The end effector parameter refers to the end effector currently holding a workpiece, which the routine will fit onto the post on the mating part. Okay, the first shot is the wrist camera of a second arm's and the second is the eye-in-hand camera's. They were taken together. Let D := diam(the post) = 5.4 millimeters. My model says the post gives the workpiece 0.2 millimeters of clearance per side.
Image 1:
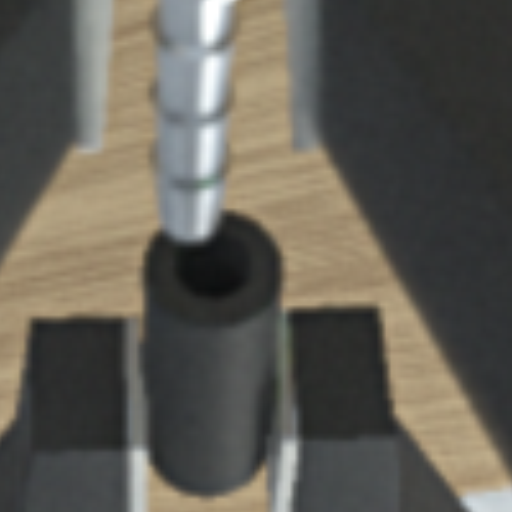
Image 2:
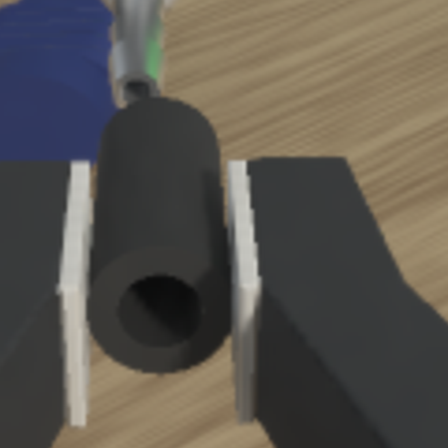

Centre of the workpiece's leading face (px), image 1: (213, 264)
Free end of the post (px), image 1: (189, 212)
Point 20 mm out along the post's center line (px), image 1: (184, 355)
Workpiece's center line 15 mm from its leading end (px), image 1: (209, 370)
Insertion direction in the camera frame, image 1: [0.02, -0.63, -0.78]
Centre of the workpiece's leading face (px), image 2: (158, 151)
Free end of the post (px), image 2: (136, 93)
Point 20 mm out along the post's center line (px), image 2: (133, 200)
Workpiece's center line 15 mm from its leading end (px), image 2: (159, 235)
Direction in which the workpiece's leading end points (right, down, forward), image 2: [-0.01, -0.47, 0.88]
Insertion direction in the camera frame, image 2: [-0.01, -0.50, 0.87]
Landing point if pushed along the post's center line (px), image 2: (158, 106)
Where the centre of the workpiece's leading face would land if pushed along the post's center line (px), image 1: (216, 195)
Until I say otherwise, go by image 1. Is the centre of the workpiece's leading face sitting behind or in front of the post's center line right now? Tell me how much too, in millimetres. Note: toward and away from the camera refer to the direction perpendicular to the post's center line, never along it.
1.4 mm behind
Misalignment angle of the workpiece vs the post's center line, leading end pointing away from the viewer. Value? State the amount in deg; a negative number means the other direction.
1.8
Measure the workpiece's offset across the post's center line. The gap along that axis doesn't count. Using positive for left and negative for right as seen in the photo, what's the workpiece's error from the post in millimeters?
-1.8 mm
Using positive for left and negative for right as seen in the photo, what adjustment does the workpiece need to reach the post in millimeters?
+1.8 mm
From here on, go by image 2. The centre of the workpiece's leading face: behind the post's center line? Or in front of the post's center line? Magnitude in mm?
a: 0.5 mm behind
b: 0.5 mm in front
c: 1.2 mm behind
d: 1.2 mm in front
c
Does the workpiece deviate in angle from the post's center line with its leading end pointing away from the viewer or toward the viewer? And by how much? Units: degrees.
1.8° away
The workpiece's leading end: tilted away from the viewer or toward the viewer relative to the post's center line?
Away
